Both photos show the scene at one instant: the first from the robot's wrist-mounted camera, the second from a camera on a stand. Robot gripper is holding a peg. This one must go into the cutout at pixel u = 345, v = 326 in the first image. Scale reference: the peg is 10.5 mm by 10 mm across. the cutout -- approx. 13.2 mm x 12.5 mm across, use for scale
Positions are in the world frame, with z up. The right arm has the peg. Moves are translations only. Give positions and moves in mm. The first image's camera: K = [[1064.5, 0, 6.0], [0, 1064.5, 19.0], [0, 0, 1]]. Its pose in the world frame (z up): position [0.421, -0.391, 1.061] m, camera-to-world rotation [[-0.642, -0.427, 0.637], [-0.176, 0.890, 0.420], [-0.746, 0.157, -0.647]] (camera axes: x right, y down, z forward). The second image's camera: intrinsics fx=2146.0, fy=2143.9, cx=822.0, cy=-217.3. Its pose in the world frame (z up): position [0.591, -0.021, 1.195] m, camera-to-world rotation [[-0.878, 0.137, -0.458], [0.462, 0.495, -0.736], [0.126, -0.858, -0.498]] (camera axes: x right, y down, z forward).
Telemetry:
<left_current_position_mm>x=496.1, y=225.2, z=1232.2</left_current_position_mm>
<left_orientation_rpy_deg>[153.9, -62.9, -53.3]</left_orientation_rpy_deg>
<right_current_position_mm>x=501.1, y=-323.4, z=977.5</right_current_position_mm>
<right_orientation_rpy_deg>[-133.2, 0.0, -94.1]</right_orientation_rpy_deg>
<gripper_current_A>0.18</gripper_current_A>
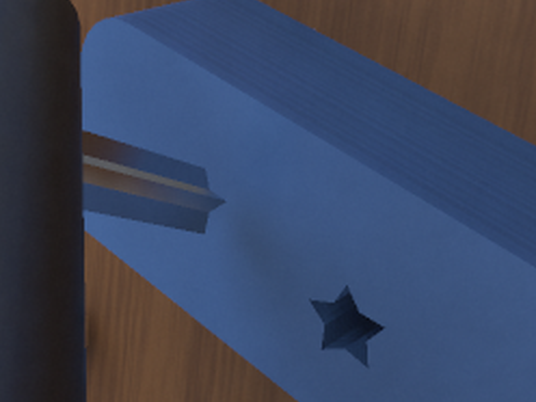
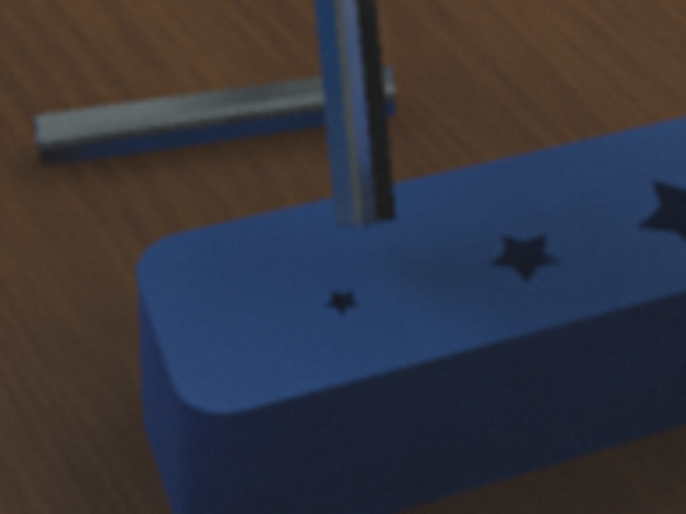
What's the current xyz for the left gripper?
x=496.1, y=225.2, z=1232.2
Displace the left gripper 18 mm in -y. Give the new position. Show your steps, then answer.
Now at x=496.1, y=225.2, z=1232.2
Move by x=0.0, y=-18.0, z=0.0
x: 496.1 + 0.0 = 496.1
y: 225.2 - 18.0 = 207.2
z: 1232.2 + 0.0 = 1232.2
=> x=496.1, y=207.2, z=1232.2
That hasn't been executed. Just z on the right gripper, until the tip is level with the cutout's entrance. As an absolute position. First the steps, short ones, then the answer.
Now at x=501.1, y=-323.4, z=977.5
Move by x=0.0, y=0.0, z=-8.6
x: 501.1 + 0.0 = 501.1
y: -323.4 + 0.0 = -323.4
z: 977.5 - 8.6 = 968.9
=> x=501.1, y=-323.4, z=968.9
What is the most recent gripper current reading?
0.18 A
